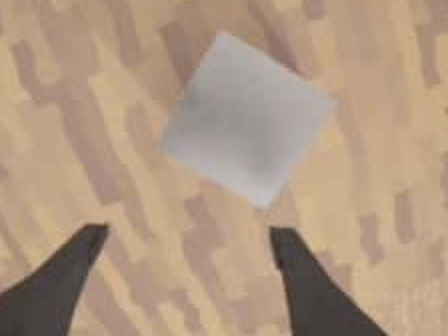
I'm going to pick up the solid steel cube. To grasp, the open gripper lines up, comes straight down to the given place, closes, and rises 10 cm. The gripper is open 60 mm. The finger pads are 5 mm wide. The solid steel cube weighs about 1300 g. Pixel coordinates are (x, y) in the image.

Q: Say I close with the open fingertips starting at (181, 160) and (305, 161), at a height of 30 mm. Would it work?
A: No
